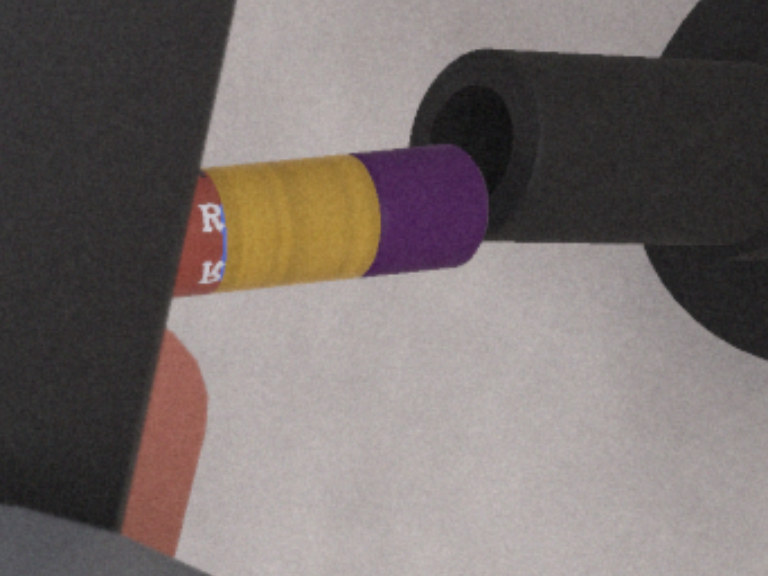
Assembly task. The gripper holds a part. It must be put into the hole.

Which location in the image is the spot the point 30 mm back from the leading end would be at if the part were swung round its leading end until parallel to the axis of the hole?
(242, 200)
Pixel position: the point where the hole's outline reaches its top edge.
(474, 85)
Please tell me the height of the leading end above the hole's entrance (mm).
7.6 mm
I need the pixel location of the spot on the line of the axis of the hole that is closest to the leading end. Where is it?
(418, 144)
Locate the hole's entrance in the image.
(467, 146)
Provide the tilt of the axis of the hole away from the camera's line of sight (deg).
52.1°
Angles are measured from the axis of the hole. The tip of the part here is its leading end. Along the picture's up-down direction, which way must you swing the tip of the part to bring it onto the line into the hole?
Downward
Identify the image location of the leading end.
(454, 205)
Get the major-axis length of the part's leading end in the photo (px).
108 px
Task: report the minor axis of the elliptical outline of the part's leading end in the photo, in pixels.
66 px
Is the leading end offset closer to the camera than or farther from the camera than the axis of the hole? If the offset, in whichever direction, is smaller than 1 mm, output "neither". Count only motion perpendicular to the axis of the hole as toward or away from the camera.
Closer
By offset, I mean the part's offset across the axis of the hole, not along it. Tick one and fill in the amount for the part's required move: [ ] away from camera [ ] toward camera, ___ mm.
Away from camera, 8.3 mm
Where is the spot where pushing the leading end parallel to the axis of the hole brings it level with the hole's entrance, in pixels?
(505, 206)
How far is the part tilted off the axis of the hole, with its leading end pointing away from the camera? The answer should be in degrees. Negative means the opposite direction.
-4.6
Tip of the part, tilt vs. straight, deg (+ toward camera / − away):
4.6°
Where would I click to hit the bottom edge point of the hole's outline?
(461, 206)
